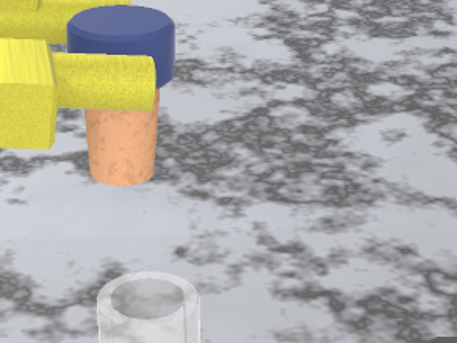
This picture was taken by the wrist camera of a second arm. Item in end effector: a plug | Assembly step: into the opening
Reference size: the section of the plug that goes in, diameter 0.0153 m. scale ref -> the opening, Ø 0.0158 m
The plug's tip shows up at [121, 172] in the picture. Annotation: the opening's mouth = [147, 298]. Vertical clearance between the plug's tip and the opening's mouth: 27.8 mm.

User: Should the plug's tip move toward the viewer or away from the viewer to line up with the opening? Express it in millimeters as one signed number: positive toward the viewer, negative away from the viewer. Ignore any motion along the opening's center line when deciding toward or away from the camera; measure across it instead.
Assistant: 3.1
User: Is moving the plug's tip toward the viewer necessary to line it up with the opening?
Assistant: yes
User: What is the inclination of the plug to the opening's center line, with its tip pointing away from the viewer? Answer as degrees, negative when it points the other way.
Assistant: -1
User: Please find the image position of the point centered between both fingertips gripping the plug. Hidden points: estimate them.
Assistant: [138, 51]
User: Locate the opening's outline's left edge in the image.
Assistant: [110, 299]
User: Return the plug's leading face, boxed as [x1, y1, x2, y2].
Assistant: [90, 159, 153, 185]
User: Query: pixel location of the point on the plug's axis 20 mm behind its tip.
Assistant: [121, 80]
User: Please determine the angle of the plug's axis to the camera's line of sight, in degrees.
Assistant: 65
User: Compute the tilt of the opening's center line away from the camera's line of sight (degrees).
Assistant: 58
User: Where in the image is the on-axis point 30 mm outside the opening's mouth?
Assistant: [141, 168]
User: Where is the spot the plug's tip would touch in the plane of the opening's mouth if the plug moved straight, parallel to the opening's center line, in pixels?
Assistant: [127, 290]
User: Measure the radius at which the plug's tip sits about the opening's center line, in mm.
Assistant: 5.1
